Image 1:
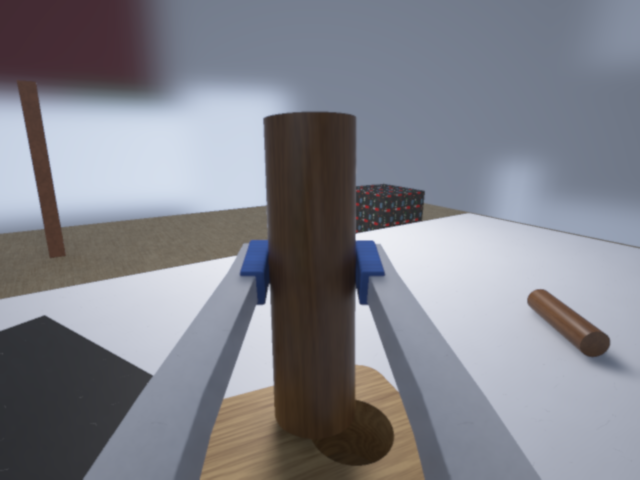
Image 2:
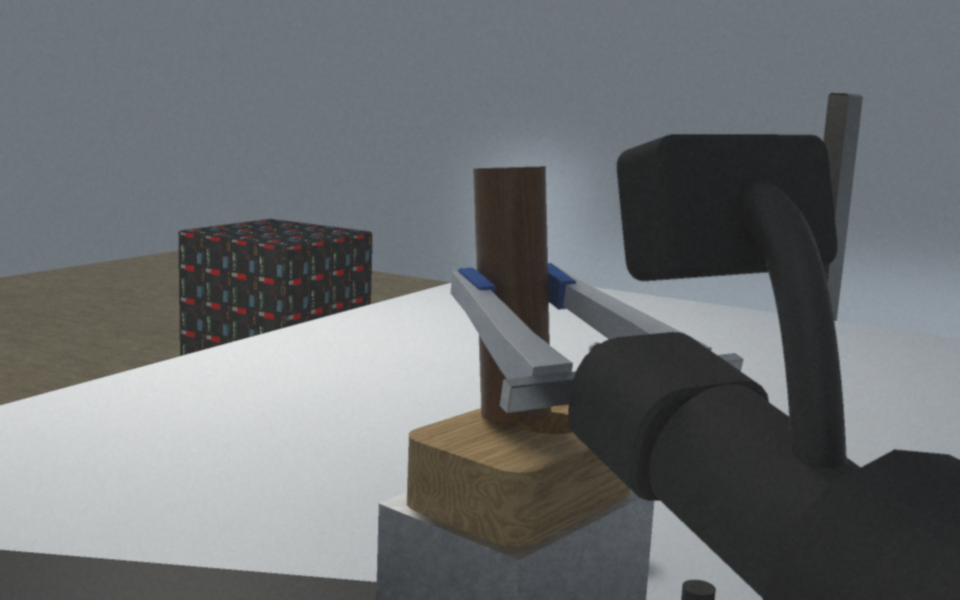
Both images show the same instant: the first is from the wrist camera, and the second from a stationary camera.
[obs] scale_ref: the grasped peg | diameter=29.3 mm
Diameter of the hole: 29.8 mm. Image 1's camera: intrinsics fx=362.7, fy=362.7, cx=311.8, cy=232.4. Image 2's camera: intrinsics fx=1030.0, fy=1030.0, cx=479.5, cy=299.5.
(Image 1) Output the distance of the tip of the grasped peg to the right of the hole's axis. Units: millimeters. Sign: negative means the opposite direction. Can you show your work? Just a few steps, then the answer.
Tip at (314, 409), hole at (351, 428)
Gap along the axis ≈ 3.1 mm
Pushed straight in, it lands at (314, 416)
Its miss has a component of 37.0 px to the left
Scale that way ≈ 2.79 px/mm
Offset = 37.0 / 2.79 = 13.3 mm
So: -13.3
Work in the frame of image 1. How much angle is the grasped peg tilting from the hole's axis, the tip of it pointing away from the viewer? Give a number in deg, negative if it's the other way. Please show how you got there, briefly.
If it were straight, the grasped peg would be seen about 48° from end-on
It's seen about 54° from end-on
Its upper end leans 54 - 48 = 6° away from the viewer, so its tip points toward the viewer
So: -6
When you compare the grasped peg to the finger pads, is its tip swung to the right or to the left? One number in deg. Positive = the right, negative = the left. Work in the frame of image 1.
1
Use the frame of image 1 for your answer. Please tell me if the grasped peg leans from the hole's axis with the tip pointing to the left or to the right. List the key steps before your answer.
Tip at (314, 409)
50 mm back along its center line: (312, 277)
If it were straight, that would be at (317, 282)
The difference has a component of 6.6 px to the left
At about 2.99 px/mm, that's 6.6 / 2.99 = 2.2 mm
Its upper end leans asin(2.2 / 50) = 3° that way, so its tip points to the right
So: Right
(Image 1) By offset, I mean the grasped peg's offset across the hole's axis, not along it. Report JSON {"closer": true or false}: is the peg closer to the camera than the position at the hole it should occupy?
{"closer": false}
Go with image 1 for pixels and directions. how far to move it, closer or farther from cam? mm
closer, 4.3 mm
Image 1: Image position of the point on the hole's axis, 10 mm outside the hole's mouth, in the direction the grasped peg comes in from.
(352, 404)
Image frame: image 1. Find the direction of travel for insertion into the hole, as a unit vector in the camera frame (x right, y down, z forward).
[-0.02, 0.96, 0.27]
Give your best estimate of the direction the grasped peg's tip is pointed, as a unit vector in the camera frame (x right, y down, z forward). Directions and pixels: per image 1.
[0.02, 0.99, 0.17]
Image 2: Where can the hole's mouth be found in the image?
(549, 422)
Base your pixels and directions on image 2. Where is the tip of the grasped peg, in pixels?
(516, 414)
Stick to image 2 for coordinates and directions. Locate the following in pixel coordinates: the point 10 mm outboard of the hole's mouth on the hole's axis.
(550, 399)
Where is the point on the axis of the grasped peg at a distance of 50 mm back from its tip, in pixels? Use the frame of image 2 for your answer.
(512, 295)
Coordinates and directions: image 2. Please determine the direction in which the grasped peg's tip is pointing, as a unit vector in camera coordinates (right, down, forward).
[0.03, 0.99, 0.13]
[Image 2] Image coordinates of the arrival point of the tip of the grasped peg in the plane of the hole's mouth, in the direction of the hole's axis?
(515, 421)
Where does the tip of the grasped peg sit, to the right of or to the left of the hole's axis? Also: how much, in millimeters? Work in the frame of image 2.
Left, 13.8 mm
